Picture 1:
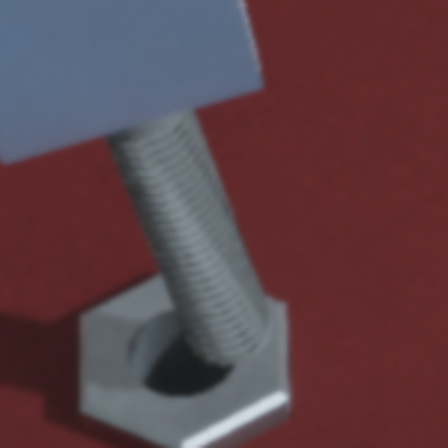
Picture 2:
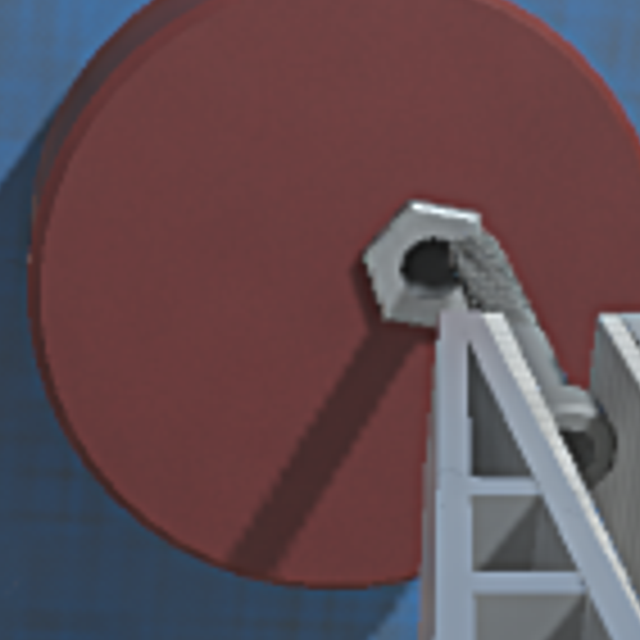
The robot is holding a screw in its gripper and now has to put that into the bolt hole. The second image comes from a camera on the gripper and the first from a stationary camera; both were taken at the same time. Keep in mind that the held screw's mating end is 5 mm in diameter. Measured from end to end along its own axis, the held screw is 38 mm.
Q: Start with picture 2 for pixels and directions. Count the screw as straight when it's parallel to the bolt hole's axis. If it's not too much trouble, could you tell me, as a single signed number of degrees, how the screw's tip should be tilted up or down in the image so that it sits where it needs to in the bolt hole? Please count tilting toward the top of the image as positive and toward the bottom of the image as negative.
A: -9°

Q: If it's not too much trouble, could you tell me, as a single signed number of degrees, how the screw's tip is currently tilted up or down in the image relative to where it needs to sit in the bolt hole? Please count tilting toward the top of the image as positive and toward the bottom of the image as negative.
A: +9°

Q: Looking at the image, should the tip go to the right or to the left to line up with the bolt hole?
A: left

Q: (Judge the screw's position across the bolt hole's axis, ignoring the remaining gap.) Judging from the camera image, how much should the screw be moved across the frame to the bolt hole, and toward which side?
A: 2.9 mm toward the left

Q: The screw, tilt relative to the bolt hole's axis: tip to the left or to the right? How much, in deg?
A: 3° right

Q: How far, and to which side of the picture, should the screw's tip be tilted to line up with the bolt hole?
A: 3° to the left

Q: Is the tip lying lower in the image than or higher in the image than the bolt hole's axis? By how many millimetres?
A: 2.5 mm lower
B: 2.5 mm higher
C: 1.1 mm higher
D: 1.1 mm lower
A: B

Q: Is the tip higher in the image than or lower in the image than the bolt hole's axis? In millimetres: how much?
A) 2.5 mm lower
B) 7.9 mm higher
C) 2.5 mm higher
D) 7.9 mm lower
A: C
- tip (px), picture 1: [230, 331]
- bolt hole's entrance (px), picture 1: [183, 352]
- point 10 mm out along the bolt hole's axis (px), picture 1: [168, 246]
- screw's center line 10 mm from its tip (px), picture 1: [188, 224]
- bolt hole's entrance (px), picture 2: [432, 268]
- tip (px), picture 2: [474, 254]
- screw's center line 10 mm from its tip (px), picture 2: [494, 297]
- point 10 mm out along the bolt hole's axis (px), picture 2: [455, 295]
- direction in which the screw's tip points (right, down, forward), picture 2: [-0.05, -0.35, 0.94]
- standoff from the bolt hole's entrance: 4.9 mm
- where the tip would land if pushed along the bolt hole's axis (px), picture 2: [462, 242]
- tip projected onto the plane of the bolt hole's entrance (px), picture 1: [237, 382]
